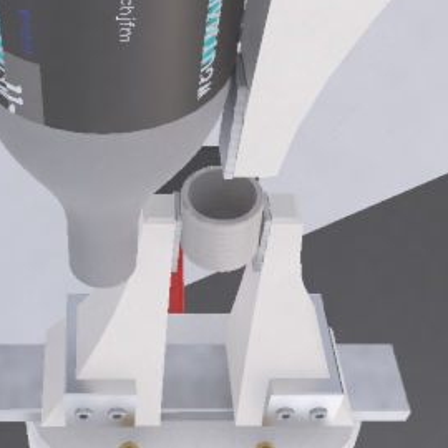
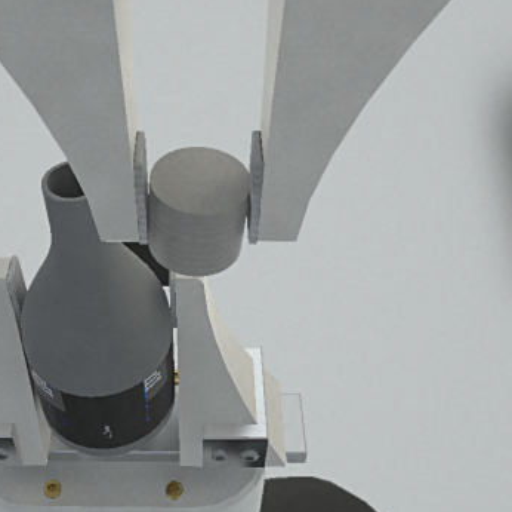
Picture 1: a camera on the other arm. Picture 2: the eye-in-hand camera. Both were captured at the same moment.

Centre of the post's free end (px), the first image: (102,261)
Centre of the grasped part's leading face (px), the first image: (222,194)
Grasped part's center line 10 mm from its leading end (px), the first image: (219,227)
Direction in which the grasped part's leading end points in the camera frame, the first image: [-0.06, -0.67, -0.74]
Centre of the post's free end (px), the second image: (73,180)
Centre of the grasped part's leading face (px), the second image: (194,242)
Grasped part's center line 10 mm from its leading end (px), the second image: (198,199)
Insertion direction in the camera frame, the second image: [0.02, 0.68, 0.73]
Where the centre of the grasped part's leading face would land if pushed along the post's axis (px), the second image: (194,245)
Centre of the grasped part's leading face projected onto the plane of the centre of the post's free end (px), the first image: (222,190)

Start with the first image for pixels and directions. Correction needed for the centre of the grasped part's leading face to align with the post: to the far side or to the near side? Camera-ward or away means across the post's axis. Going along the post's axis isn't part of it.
Near side

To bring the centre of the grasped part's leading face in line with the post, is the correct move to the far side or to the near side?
Near side

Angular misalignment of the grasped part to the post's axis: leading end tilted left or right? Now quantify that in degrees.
4° left

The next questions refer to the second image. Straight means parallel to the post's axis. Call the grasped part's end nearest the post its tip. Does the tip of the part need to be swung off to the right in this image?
Yes.

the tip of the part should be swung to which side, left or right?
right
